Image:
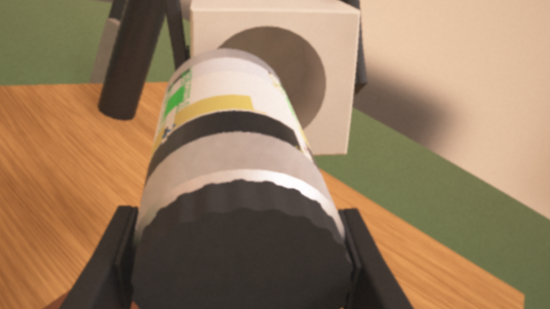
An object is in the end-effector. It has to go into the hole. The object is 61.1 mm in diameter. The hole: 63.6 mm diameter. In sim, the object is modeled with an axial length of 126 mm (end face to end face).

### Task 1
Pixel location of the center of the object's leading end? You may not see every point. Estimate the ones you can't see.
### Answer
(224, 106)
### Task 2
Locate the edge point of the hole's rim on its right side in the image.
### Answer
(325, 73)
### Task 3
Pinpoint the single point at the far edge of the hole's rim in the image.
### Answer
(277, 142)
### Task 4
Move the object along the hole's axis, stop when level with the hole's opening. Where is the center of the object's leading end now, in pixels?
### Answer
(224, 103)
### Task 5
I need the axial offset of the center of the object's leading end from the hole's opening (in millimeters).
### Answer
3 mm
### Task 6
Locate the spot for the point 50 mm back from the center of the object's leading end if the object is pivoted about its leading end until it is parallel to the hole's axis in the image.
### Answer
(229, 150)
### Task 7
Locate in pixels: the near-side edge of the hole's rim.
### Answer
(251, 27)
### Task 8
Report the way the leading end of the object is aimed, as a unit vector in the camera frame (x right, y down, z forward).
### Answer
[-0.06, -0.37, 0.93]
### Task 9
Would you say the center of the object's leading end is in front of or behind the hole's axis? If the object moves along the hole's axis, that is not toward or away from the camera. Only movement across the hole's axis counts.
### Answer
behind
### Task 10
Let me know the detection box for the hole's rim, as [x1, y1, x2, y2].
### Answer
[202, 26, 326, 144]
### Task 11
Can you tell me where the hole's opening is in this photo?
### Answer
(265, 87)
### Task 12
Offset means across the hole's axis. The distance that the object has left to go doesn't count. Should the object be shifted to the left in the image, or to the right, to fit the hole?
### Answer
It should be shifted to the right.
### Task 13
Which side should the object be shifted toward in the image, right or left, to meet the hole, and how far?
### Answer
Right, 22 mm
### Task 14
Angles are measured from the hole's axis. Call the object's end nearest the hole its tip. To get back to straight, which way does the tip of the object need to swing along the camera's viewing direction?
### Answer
Away from the camera
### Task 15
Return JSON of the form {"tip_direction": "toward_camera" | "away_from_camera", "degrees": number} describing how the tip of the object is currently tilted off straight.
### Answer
{"tip_direction": "toward_camera", "degrees": 2}
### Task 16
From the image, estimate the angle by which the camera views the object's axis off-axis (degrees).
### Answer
23 deg
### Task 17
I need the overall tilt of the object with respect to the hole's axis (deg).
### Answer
2 deg
